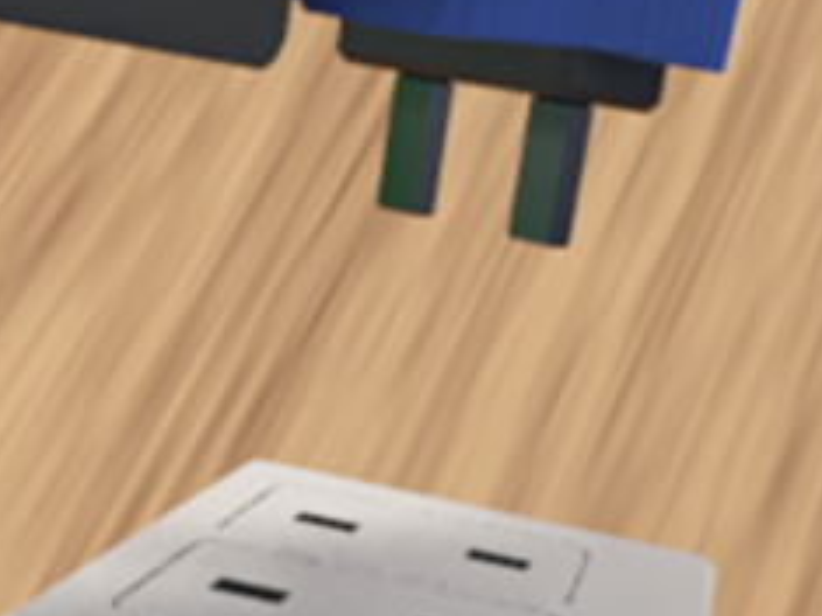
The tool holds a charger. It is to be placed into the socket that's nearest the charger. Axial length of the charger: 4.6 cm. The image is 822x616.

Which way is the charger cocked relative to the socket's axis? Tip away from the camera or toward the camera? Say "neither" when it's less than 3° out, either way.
neither

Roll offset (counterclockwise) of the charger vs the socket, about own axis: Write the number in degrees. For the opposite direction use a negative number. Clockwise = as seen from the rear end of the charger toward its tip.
-35

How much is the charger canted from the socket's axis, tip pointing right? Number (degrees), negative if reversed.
1

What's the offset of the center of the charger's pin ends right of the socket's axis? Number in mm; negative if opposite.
0.0
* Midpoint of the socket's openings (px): (412, 540)
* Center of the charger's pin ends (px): (468, 228)
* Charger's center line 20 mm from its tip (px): (497, 53)
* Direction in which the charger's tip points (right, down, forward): [-0.17, 0.95, 0.28]
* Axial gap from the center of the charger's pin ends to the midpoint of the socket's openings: 38.6 mm
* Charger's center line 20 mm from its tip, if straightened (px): (500, 53)
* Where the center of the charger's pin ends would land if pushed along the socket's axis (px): (412, 540)
